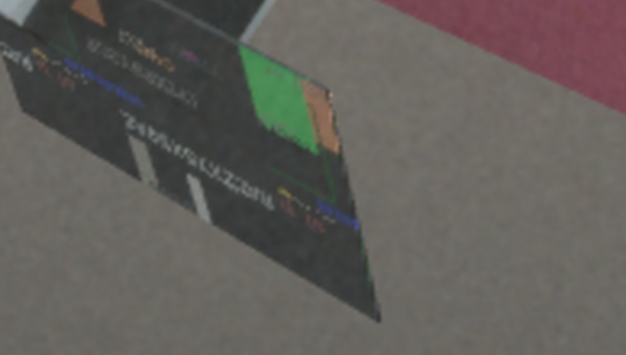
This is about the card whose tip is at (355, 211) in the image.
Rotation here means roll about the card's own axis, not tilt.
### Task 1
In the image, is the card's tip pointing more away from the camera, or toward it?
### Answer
Toward
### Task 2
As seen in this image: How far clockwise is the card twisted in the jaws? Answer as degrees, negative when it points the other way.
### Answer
23
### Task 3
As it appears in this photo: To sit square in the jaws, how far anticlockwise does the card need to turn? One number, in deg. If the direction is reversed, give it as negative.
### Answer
23
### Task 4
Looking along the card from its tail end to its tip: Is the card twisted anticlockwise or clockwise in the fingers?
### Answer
Anticlockwise
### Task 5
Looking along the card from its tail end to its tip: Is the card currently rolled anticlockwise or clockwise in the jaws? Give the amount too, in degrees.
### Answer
Anticlockwise, 23°
